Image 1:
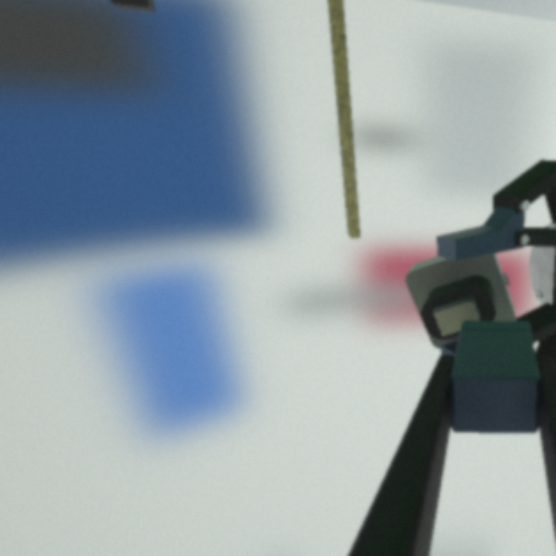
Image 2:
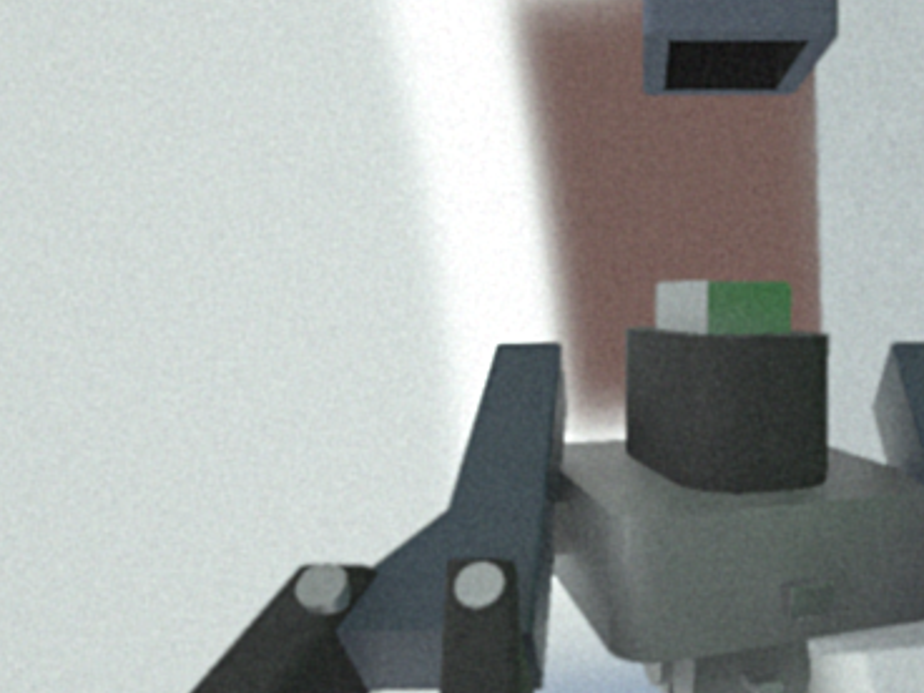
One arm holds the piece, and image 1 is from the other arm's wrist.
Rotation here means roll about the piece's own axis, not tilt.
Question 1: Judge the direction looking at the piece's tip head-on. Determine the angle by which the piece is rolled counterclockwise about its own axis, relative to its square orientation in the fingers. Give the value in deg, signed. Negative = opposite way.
19

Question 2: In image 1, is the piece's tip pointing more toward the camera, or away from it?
Toward
